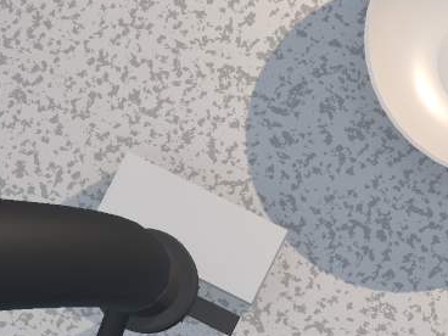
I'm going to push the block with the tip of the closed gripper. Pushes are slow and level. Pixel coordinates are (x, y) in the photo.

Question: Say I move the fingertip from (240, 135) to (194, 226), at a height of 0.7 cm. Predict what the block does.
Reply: It slides along with almost no turn.
